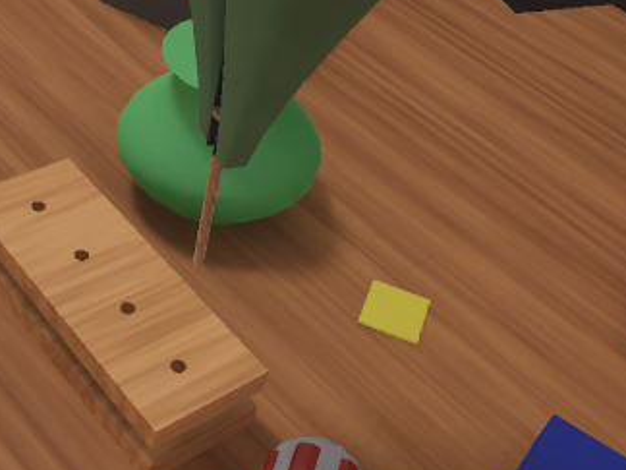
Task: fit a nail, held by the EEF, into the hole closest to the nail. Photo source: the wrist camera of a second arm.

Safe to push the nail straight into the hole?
Yes. It's lined up and straight, so guide it straight in.
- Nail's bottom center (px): [196, 272]
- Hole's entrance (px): [178, 366]
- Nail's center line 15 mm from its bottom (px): [207, 214]
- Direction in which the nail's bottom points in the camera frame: [-0.12, 0.65, 0.75]
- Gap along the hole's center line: 29 mm
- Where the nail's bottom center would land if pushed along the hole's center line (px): [177, 366]
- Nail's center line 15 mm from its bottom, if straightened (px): [207, 213]
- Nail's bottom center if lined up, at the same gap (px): [197, 272]
